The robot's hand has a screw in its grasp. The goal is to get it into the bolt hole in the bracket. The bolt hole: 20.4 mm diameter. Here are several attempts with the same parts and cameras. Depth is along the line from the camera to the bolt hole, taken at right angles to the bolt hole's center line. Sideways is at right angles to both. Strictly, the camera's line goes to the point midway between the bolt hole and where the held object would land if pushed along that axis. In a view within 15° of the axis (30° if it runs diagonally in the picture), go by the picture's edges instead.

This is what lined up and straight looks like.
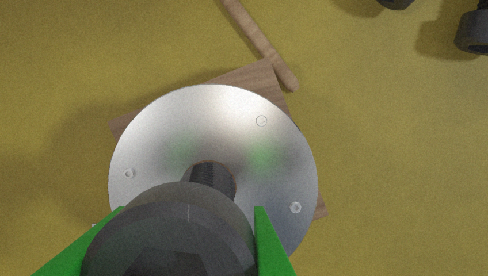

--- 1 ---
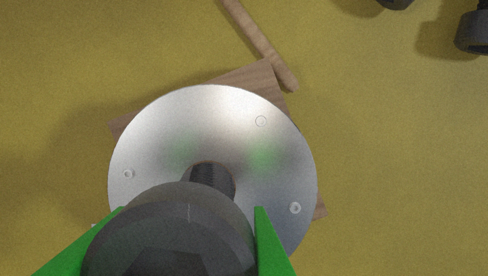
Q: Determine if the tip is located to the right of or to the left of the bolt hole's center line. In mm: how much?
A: 0 mm
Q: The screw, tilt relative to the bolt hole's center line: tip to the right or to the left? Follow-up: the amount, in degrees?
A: 0.1° left
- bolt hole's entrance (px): [208, 187]

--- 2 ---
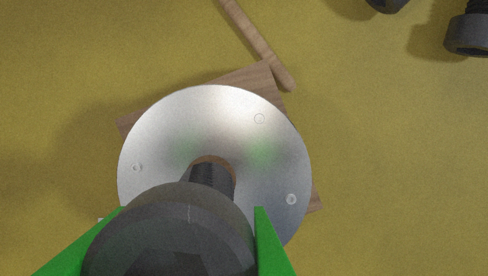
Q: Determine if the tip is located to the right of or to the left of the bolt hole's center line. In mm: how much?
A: 0 mm
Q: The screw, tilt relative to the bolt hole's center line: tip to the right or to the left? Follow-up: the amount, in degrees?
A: 0.3° left
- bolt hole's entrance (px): [210, 180]

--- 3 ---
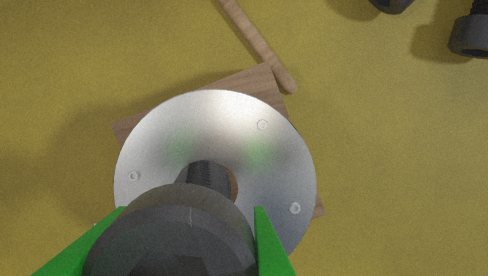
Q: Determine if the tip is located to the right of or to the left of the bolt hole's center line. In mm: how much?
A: 3 mm left
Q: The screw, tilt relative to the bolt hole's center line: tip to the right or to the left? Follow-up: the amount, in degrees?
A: 1.1° left
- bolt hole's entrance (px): [211, 189]

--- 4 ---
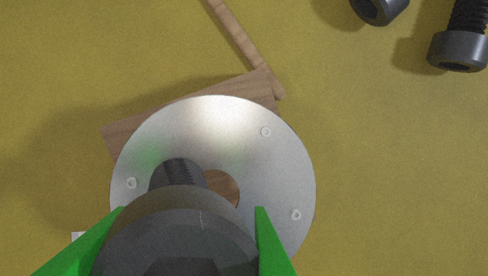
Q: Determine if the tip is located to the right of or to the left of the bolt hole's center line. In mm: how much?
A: 13 mm left
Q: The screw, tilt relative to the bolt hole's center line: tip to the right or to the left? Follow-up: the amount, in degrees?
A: 4.4° left
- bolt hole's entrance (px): [212, 196]
